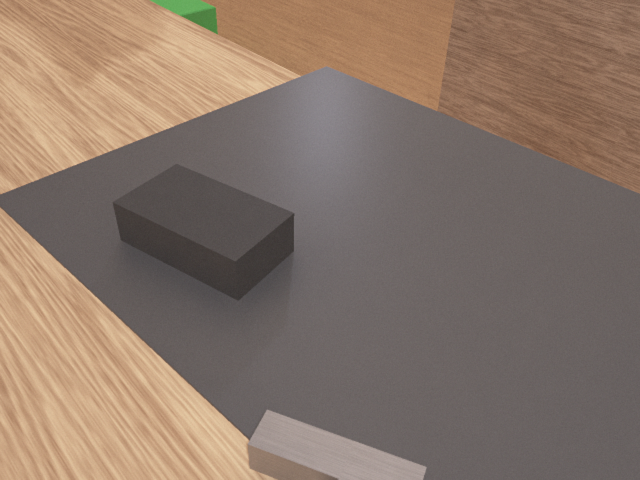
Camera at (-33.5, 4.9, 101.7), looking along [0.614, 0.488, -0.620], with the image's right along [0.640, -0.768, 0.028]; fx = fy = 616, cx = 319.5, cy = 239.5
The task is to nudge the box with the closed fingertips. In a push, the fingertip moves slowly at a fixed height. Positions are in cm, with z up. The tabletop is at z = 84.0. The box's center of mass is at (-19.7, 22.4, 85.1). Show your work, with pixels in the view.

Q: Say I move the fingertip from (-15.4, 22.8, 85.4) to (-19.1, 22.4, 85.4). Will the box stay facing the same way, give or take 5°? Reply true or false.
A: Center of mass: (205, 227)
Path: (264, 178) to (213, 214)
The line of the push goes through the center of mass.
That leaves almost no lever to turn it.
Answer: true
